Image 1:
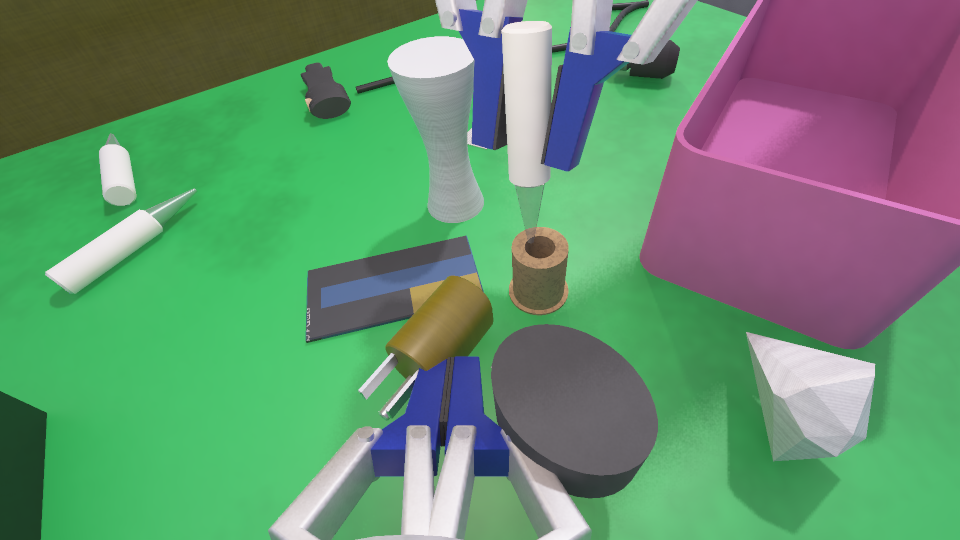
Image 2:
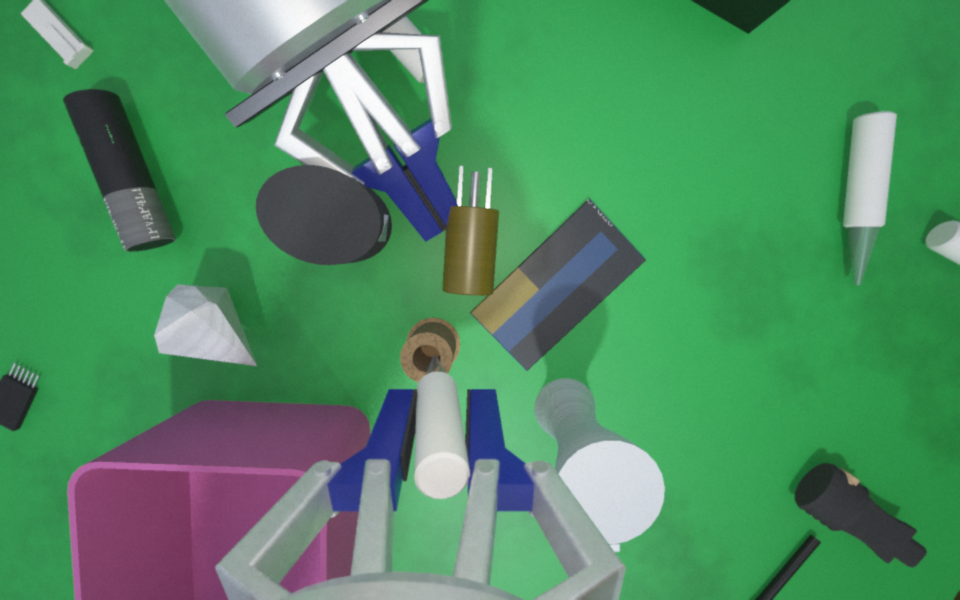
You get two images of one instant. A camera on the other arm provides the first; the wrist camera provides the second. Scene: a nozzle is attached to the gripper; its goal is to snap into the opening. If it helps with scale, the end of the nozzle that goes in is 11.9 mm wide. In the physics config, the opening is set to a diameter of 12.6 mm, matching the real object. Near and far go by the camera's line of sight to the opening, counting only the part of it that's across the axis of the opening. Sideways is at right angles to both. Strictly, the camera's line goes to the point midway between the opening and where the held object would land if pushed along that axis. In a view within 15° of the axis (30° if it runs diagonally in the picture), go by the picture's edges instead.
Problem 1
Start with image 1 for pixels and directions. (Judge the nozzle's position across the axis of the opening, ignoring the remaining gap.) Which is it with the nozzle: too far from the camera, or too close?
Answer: Too far from the camera, 1 mm.
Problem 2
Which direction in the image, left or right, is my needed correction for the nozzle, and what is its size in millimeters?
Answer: Right, 4 mm
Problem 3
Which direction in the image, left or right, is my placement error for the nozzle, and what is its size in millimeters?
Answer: Left, 4 mm
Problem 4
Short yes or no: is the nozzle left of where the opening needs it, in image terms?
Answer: Yes
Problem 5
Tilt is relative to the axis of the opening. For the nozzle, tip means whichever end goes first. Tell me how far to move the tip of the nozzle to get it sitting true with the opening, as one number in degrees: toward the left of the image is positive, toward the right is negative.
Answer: 2°
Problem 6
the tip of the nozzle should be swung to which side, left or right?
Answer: left
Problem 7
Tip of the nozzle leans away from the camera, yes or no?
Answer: No
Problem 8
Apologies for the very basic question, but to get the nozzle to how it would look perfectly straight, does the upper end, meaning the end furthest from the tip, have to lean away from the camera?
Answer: No
